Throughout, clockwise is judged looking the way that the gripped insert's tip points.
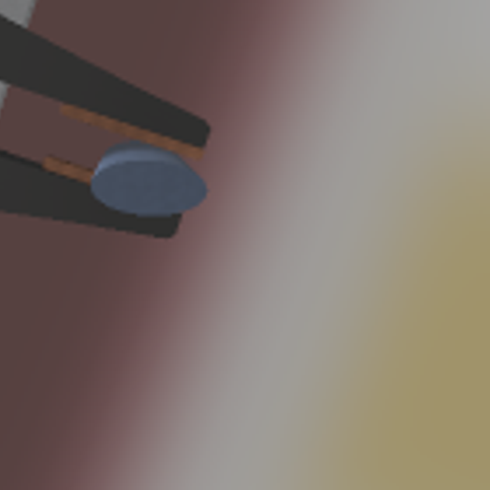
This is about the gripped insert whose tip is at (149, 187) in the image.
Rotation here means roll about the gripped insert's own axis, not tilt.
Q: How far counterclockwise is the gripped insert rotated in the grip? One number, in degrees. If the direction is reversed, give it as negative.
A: -15.3
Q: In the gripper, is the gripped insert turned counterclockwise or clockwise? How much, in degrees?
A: 15.3° clockwise
